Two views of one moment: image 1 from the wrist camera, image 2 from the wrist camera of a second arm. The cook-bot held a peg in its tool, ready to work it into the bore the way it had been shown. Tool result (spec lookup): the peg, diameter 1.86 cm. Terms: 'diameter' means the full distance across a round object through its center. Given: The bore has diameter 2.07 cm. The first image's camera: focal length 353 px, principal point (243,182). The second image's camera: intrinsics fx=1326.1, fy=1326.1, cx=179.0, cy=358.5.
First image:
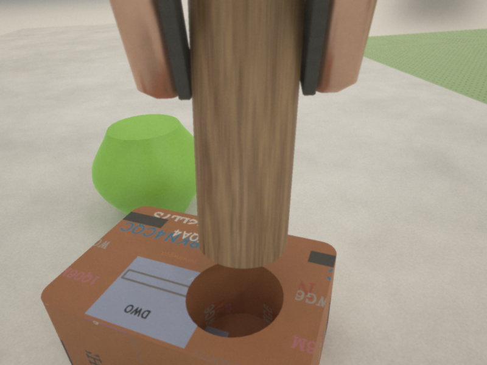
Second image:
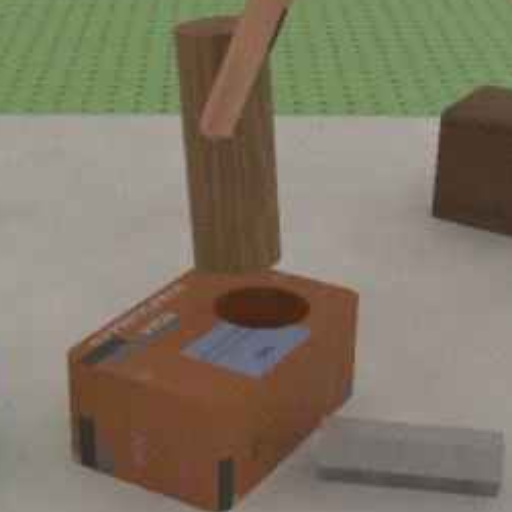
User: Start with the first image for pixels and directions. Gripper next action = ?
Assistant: Tilt the peg's tail end 3 degrees left and 5 degrees to the near side, pivoting on its leading end. Move the peg 2.4 mm left and 5.6 mm to the near side. Then push it straight in.
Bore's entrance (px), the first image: (234,294)
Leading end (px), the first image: (242,240)
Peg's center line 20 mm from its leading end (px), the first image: (244,151)
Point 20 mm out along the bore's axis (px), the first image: (229,217)
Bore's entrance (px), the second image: (261,307)
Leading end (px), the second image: (237,258)
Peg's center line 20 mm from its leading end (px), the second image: (231,167)
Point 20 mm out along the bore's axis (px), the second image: (264,220)
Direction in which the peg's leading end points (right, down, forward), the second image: [0.09, 0.91, 0.42]
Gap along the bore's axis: 9.8 mm
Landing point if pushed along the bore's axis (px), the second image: (236,300)
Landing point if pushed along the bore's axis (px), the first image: (244,274)
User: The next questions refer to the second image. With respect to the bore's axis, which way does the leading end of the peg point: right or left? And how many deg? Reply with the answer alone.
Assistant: 5 degrees right
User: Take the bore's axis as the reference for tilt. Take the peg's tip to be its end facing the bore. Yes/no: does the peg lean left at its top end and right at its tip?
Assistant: yes
